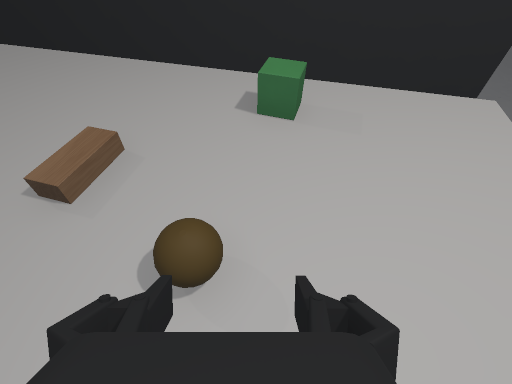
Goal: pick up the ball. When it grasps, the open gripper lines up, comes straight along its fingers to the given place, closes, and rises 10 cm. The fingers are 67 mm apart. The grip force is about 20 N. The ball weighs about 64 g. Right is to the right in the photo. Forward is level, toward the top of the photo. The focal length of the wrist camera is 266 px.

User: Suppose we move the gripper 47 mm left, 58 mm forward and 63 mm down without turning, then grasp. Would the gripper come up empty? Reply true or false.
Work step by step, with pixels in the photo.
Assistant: Open fingertips: [147, 256] and [225, 257]
Their height above the table: 28 mm
Way in: clear.
The fingers overlap it by 27 mm from their tips.
Width at the pads: 58 mm
Once gripped, the pads press on it head-on.
Weight: about 64 g
Center of mass: [189, 252]
The pads can hold that.
Answer: false
